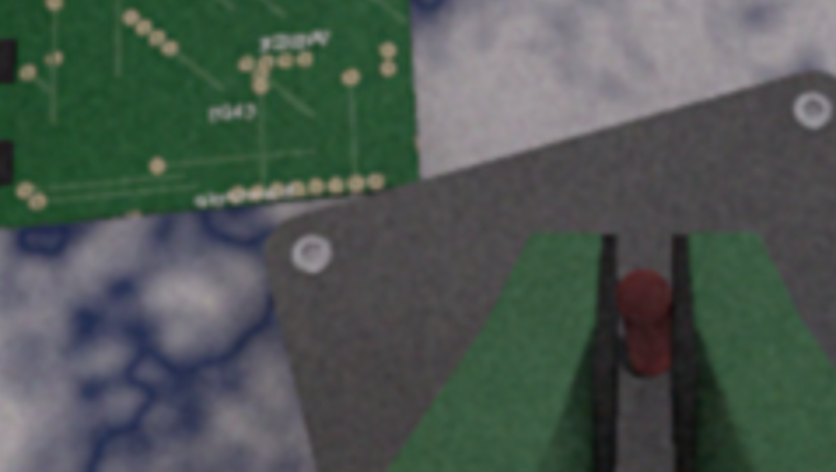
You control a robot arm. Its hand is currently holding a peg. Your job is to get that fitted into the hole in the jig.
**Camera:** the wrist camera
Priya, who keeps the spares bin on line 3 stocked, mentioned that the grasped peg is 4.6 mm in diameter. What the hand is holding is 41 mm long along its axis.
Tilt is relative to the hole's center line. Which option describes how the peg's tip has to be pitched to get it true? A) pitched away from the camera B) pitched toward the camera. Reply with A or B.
B
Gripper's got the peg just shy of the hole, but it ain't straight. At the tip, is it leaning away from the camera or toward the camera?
Away
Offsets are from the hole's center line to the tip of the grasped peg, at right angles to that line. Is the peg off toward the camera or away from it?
toward
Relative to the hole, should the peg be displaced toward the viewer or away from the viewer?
Away from the viewer
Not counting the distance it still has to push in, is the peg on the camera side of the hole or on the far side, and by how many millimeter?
On the camera side, 1.2 mm.
